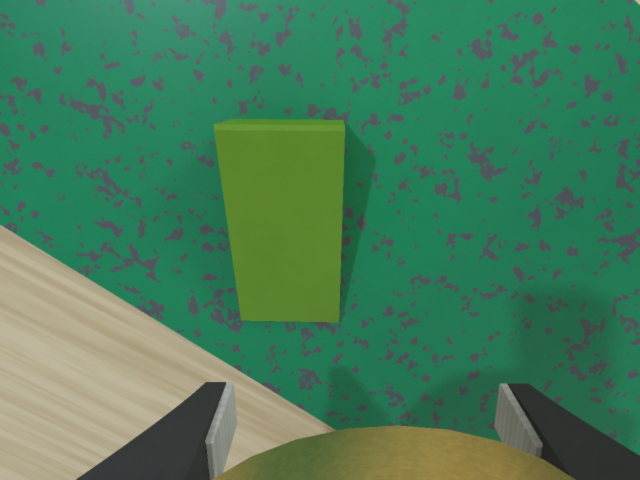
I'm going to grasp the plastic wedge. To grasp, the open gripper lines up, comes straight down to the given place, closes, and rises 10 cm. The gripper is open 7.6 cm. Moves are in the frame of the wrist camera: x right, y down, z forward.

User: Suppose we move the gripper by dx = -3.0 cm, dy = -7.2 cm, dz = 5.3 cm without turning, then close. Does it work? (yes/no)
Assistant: yes

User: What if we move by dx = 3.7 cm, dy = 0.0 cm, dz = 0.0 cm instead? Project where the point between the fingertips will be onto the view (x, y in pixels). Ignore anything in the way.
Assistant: (493, 403)

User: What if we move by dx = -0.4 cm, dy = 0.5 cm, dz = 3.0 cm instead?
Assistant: (345, 387)
